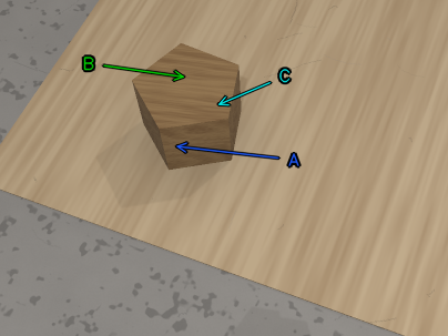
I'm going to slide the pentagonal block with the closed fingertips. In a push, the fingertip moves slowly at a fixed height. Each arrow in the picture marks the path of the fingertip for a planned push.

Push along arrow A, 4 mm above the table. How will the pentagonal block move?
It slides, and turns clockwise by about 45° (seen from above).
